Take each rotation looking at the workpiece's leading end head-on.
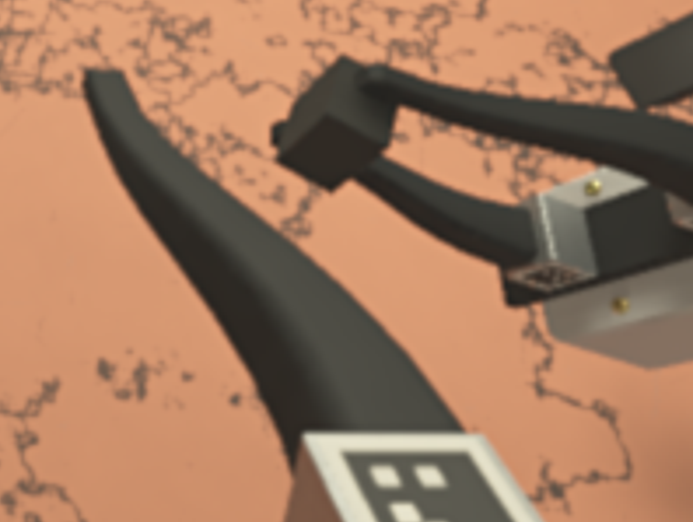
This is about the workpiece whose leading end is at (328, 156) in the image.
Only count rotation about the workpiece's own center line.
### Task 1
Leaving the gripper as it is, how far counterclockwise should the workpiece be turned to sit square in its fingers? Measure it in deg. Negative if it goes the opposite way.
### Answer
-9.5
